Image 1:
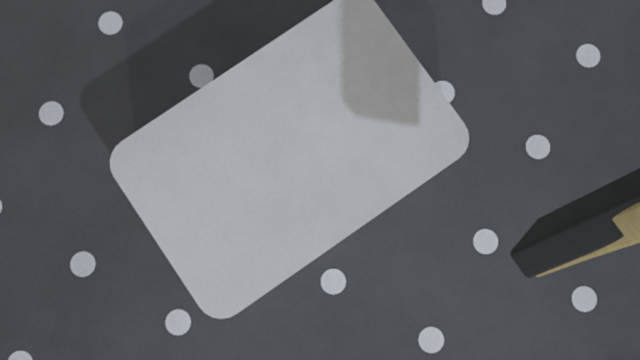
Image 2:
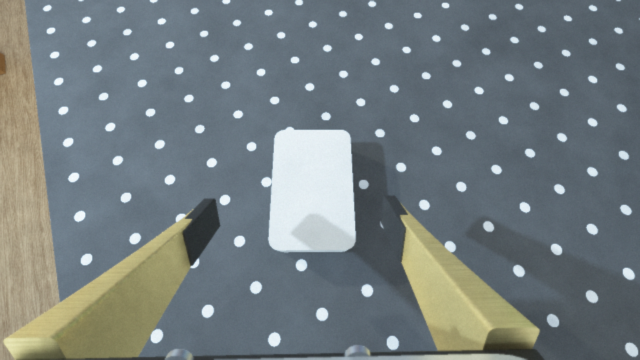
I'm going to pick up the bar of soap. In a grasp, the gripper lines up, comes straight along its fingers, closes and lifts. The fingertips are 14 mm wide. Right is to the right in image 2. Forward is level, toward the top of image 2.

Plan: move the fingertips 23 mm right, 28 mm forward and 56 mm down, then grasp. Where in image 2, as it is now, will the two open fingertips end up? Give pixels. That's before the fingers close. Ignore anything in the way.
(279, 192) and (391, 190)

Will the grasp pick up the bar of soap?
No

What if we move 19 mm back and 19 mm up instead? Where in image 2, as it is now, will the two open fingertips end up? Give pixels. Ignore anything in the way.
(196, 246) and (395, 242)

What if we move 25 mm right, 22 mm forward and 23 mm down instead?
(274, 186) and (409, 184)
